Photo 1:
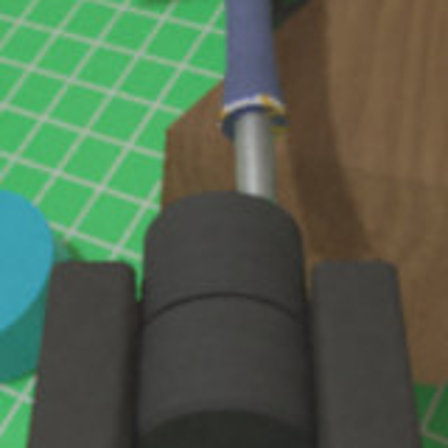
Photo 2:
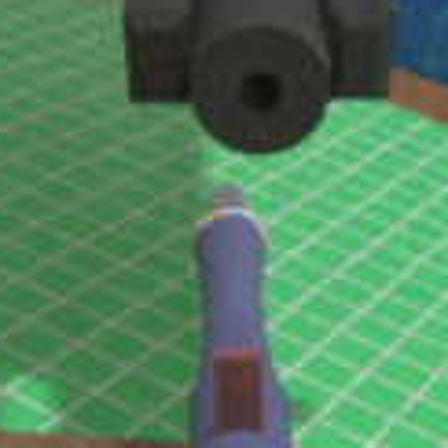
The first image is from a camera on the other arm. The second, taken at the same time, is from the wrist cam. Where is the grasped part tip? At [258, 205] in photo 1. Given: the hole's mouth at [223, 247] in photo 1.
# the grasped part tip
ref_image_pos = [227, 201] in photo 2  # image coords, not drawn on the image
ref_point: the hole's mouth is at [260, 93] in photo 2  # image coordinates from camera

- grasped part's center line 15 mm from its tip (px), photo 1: [252, 101]
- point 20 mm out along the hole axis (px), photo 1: [222, 116]
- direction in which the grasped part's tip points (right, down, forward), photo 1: [0.03, 0.87, -0.49]
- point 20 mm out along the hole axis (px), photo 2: [264, 190]
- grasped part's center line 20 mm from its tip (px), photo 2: [231, 280]
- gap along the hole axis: 12.1 mm
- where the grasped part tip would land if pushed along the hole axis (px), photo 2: [227, 144]
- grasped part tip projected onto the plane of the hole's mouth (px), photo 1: [261, 288]
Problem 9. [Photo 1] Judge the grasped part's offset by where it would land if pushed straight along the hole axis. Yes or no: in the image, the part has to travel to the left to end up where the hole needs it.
Yes
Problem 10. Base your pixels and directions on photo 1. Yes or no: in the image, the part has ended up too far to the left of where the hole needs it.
No
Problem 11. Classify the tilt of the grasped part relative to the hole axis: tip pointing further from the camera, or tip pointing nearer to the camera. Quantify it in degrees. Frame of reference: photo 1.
10.8 degrees further
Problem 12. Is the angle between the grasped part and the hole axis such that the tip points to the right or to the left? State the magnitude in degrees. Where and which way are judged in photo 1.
1.0 degrees right
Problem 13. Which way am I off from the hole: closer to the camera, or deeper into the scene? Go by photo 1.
Deeper into the scene.
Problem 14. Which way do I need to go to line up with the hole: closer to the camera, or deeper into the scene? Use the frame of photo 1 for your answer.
Closer to the camera.
